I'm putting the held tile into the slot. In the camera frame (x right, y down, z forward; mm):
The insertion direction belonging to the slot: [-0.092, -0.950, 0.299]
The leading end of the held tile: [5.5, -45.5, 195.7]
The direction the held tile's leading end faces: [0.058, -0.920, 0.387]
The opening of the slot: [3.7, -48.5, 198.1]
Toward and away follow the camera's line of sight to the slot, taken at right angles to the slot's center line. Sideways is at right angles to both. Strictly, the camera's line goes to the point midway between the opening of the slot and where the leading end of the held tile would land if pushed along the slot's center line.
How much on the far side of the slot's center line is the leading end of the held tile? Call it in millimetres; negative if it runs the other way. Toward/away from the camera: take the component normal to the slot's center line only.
-1
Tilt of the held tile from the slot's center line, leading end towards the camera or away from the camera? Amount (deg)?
6° away
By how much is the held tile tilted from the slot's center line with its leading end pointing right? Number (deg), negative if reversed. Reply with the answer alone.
8
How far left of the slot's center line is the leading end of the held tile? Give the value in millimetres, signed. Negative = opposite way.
-2
